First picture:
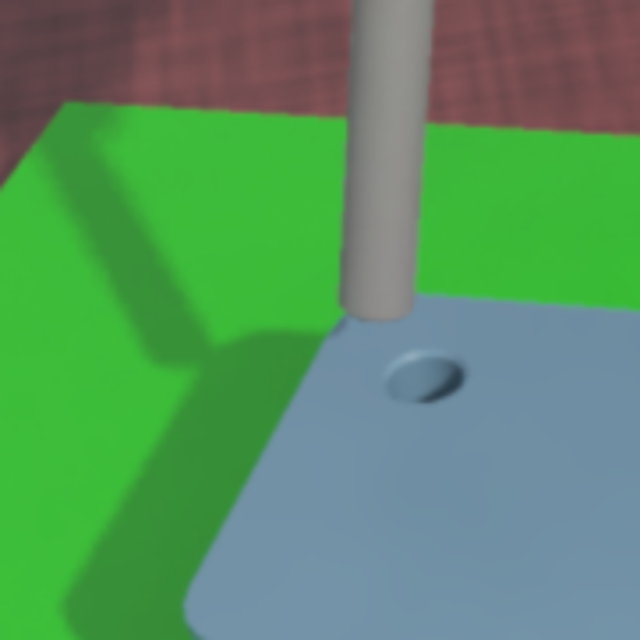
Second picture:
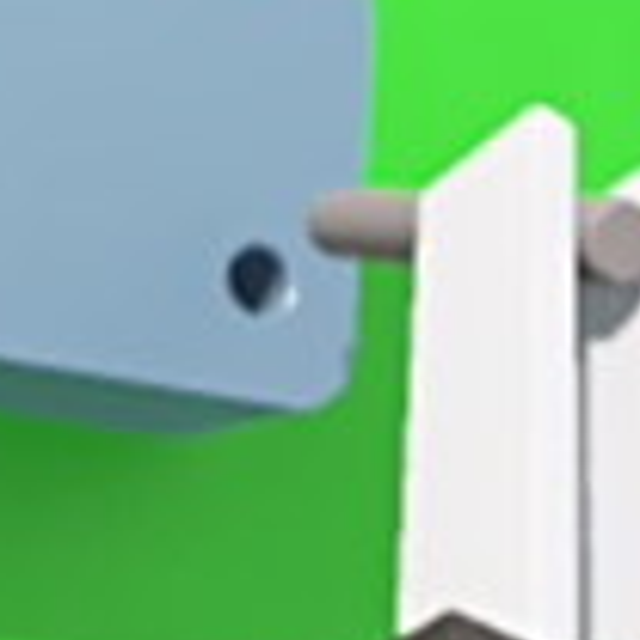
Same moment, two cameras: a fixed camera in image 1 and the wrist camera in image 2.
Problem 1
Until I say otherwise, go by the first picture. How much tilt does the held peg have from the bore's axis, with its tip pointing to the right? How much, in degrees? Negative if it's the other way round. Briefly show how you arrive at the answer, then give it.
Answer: Tip at (375, 308)
20 mm back along its center line: (389, 66)
If it were straight, that would be at (333, 90)
The difference has a component of 60.1 px to the right
At about 13.45 px/mm, that's 60.1 / 13.45 = 4.5 mm
Its back end leans asin(4.5 / 20) = 13° that way, so its tip points to the left
Answer: -13
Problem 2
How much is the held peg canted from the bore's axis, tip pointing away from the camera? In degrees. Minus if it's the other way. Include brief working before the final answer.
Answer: If it were straight, the held peg would be seen about 55° from end-on
It's seen about 65° from end-on
Its back end leans 65 - 55 = 10° further from the camera, so its tip points nearer to the camera
Answer: -10
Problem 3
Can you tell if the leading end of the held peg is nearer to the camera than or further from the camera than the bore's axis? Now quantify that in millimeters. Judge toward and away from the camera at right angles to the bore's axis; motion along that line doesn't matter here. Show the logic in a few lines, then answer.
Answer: The first picture: tip at (375, 308), bore at (424, 376)
The second picture: tip at (336, 223), bore at (261, 281)
Let g be the gap along the axis, d the offset away from the first picture's camera, and s the offset to the right in the first picture
s ≈ -2.9 mm
In the first picture it looks 5.9 mm out along the axis: 0.8 g + 0.6 d = 5.9
In the second picture it looks -2.7 mm across the axis (down is positive): 1.0 d - 0.03 s = -2.7
Solving: g = 9.5 mm, d = -2.8 mm
Answer: Nearer, 2.8 mm
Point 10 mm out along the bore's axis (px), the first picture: (406, 276)
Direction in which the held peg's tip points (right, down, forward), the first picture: [-0.09, 0.87, 0.49]
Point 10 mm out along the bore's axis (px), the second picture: (322, 260)
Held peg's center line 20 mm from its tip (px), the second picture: (439, 229)
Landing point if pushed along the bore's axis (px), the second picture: (278, 244)
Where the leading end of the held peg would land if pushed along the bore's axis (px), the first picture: (394, 403)
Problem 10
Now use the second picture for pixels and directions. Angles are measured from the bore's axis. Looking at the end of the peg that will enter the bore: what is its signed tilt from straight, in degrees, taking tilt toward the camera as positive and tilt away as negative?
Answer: -14°
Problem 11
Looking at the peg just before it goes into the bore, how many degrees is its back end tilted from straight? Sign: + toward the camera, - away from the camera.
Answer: +14°
